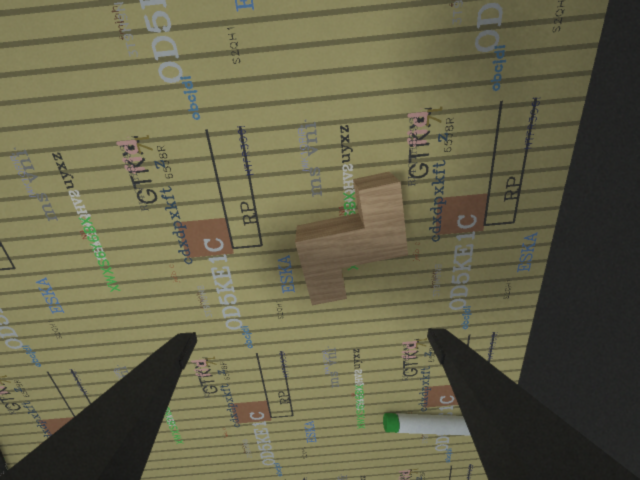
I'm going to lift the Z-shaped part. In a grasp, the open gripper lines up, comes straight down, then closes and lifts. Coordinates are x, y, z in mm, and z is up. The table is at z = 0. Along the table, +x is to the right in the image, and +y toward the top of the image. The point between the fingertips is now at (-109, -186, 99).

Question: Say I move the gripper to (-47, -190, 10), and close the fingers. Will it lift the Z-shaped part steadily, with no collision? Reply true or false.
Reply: false

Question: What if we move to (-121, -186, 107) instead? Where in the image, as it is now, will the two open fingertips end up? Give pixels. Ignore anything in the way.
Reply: (163, 348) and (406, 344)

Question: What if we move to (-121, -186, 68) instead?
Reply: (194, 297) and (387, 294)

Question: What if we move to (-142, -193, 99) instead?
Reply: (128, 349) and (356, 345)

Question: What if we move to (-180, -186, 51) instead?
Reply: (104, 283) and (284, 281)

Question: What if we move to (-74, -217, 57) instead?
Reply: (285, 328) and (453, 325)

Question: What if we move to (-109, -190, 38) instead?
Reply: (229, 275) and (394, 273)

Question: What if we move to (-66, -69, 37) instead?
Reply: (289, 61) and (503, 62)

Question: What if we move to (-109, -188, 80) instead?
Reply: (209, 315) and (414, 311)
